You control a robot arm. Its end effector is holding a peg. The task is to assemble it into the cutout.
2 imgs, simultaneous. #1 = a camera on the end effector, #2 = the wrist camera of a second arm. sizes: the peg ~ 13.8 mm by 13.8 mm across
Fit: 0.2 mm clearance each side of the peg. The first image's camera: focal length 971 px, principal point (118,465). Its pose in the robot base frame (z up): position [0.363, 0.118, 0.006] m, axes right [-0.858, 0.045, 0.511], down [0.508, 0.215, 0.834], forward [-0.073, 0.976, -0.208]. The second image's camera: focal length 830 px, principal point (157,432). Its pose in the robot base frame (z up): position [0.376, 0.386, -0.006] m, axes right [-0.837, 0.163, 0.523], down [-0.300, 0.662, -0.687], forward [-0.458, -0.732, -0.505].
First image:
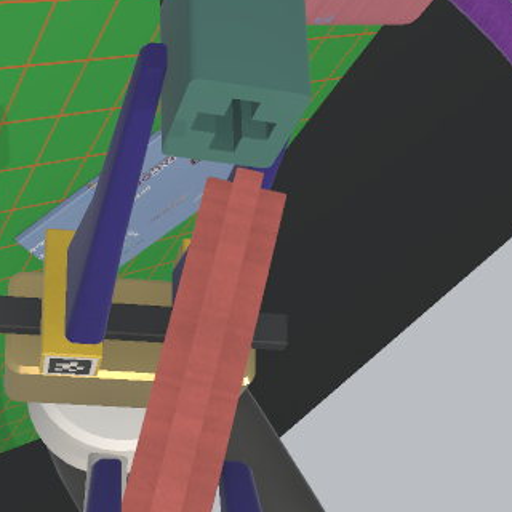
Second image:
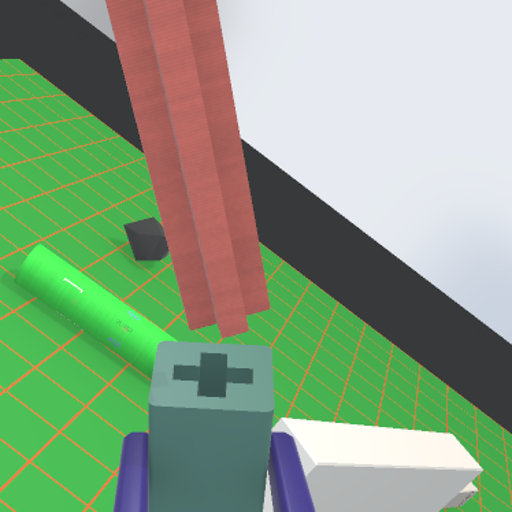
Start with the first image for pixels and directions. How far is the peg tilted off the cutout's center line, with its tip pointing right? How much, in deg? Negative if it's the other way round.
14
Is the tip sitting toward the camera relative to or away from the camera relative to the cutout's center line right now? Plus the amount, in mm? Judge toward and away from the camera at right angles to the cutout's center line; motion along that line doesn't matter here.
away, 1.1 mm
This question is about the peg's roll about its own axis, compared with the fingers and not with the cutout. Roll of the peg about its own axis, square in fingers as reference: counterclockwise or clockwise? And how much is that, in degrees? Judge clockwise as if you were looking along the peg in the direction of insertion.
counterclockwise, 1 deg
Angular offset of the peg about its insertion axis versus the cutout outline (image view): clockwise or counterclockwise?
counterclockwise
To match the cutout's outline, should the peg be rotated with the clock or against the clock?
with
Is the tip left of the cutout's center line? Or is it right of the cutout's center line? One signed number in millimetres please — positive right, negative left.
1.7
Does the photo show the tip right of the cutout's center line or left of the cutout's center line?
right
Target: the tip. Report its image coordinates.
(245,190)
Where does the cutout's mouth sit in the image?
(233,126)
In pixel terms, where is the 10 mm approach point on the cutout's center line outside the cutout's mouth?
(235,175)
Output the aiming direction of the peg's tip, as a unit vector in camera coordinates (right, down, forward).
[0.25, -0.93, 0.26]
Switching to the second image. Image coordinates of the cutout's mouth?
(212,374)
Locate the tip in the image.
(228,314)
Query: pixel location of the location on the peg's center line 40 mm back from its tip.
(176,74)
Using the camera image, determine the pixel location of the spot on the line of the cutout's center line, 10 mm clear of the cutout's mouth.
(215,325)
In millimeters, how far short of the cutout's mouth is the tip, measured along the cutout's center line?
12.4 mm
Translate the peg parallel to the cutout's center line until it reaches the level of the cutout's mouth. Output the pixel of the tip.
(224,376)
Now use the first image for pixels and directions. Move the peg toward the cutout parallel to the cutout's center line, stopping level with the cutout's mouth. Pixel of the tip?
(243,129)
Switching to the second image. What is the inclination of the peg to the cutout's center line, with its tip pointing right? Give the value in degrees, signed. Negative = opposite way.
13
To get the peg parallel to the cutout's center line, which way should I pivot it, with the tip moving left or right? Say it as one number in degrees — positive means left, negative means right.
13
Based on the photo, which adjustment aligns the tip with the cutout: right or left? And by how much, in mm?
left, 2.0 mm
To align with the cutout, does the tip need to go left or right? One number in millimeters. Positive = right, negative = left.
-2.0
